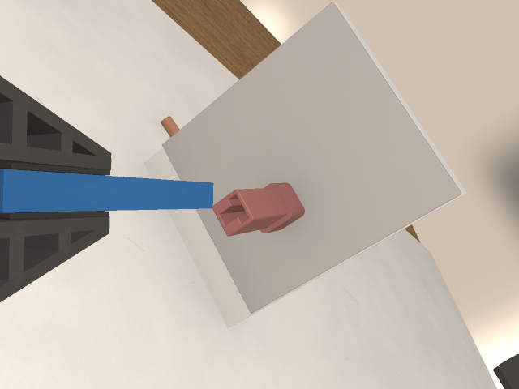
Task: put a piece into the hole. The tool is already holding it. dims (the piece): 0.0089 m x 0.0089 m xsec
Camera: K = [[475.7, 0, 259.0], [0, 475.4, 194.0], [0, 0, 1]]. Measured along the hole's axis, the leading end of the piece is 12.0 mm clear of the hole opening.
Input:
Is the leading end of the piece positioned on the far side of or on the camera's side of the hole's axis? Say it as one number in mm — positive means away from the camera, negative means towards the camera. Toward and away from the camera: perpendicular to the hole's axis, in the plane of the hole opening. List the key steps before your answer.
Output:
Tip at (202,195), hole at (231,213)
Gap along the axis ≈ 12.0 mm
Pushed straight in, it lands at (220,194)
Its miss has a component of 9.5 px away from the camera
Scale that way ≈ 2.35 px/mm
Offset = 9.5 / 2.35 = 4.0 mm
Answer: 4.0
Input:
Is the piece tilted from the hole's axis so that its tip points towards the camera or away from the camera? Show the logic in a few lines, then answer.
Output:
If it were straight, the piece would be seen about 33° from end-on
It's seen about 35° from end-on
Its rear end leans 35 - 33 = 2° away from the camera, so its tip points towards the camera
Answer: towards
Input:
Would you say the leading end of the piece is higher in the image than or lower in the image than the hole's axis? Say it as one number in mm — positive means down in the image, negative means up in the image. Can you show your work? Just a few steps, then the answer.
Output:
Tip at (202,195), hole at (231,213)
Gap along the axis ≈ 12.0 mm
Pushed straight in, it lands at (220,194)
Its miss has a component of 19.6 px up in the image
Scale that way ≈ 2.72 px/mm
Offset = 19.6 / 2.72 = 7.2 mm
Answer: -7.2
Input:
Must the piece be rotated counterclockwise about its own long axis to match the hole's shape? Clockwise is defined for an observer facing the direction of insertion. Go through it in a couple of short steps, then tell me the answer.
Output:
Across its tip, its midline runs from (202,208) to (202,182)
Matched to the hole, that would run from (208,206) to (197,184)
So it's rolled about 33° clockwise
Answer: yes
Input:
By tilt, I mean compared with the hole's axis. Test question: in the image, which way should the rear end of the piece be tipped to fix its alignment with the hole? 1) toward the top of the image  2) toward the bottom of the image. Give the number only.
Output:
2
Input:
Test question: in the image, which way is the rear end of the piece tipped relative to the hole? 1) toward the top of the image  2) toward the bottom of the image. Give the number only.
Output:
1
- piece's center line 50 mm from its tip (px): (88,192)
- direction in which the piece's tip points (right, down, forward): [0.48, 0.01, 0.88]
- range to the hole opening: 17.4 cm
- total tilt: 3°
